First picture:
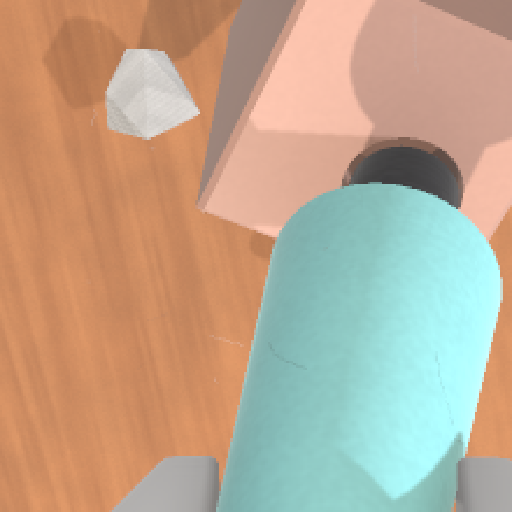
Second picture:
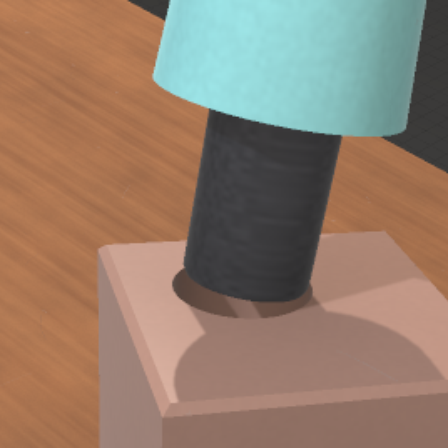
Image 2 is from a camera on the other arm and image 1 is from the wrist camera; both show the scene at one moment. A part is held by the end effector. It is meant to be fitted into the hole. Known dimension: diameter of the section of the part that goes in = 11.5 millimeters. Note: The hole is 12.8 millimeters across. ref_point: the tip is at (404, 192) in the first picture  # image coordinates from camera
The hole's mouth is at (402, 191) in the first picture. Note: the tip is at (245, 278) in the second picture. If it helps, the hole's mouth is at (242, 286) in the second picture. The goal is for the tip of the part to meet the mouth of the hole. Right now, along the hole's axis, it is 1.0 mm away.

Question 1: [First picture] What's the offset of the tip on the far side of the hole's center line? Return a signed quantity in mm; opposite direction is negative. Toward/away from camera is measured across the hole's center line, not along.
-0.5
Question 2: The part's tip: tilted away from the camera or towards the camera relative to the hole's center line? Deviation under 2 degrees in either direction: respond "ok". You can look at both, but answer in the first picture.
ok
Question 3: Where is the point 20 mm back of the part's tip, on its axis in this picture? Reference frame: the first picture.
(378, 308)
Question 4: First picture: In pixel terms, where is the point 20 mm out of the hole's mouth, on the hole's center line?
(411, 308)
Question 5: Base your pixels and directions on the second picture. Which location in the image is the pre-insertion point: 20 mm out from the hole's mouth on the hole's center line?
(256, 64)
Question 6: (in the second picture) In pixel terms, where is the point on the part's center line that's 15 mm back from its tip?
(277, 112)
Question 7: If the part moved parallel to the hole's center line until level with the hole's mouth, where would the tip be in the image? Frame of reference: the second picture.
(244, 289)
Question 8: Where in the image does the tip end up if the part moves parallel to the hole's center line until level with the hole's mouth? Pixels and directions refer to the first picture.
(404, 186)
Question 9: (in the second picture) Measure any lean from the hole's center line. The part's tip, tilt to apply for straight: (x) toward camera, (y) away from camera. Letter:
y
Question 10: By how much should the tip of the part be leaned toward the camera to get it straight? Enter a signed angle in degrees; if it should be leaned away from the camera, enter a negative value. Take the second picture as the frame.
-5.8°
